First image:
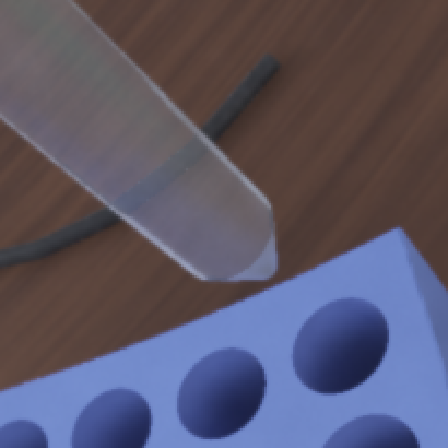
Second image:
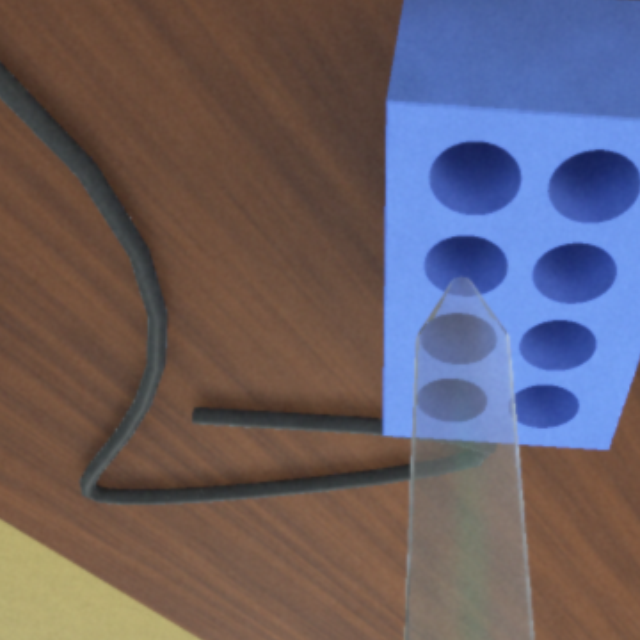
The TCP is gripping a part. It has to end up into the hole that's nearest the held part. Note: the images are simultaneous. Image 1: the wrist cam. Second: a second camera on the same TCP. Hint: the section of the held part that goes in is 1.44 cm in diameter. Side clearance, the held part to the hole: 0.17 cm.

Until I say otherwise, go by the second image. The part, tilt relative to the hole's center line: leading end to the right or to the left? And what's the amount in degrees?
2° left
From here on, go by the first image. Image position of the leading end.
(265, 268)
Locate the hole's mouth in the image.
(339, 345)
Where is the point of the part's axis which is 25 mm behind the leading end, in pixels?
(183, 194)
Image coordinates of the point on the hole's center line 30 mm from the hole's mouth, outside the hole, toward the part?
(265, 276)
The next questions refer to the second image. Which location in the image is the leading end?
(461, 284)
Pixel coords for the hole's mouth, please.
(475, 179)
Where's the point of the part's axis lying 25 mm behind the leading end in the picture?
(464, 408)
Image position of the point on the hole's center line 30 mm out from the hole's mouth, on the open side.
(473, 289)
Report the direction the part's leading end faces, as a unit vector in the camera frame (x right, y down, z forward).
[0.00, -0.67, 0.75]
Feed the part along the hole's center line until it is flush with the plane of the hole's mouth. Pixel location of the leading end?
(464, 179)
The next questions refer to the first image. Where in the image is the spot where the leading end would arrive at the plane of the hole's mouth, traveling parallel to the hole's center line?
(336, 335)
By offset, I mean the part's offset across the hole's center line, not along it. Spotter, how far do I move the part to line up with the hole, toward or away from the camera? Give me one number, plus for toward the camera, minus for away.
+1.9 mm
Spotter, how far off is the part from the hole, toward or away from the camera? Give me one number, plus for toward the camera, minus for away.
-1.9 mm
